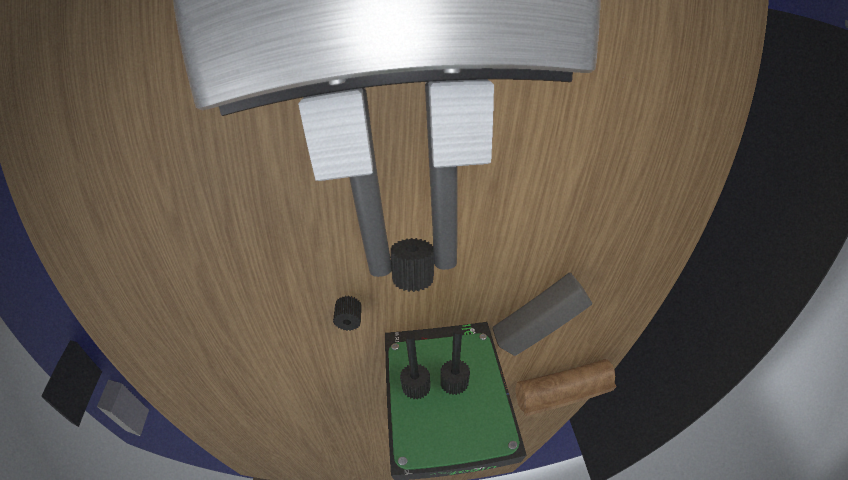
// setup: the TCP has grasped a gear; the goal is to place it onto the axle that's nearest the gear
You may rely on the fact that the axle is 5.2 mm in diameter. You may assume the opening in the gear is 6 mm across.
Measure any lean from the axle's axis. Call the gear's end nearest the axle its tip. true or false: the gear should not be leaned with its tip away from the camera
false
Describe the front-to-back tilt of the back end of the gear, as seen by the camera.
Leaning away from the camera
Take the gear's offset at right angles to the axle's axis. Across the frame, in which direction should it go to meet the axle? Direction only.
left
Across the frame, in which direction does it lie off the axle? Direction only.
right
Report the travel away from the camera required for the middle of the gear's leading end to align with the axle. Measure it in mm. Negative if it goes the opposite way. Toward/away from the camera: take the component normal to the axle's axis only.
-4
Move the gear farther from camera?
No
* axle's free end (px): (409, 335)
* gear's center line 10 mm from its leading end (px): (412, 261)
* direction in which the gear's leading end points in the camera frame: [0.00, 0.87, 0.49]
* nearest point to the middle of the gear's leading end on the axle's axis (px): (403, 285)
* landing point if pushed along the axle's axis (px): (417, 330)
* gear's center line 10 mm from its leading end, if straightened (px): (411, 263)
